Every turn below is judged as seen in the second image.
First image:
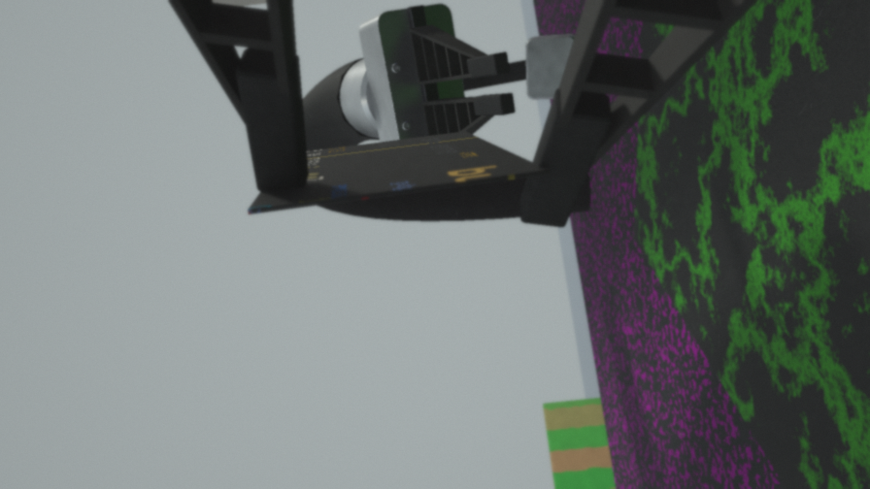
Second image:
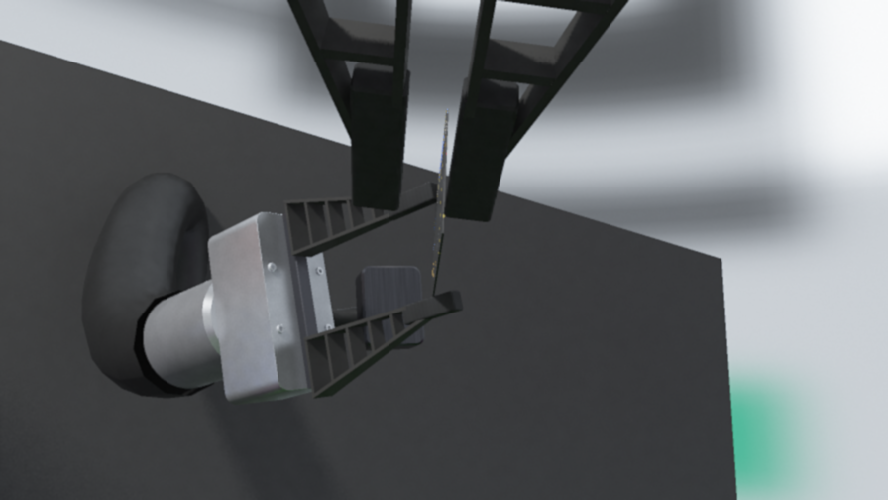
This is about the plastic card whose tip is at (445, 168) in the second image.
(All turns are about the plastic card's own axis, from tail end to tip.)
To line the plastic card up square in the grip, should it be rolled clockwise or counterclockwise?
Counterclockwise
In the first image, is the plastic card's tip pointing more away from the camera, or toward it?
Away
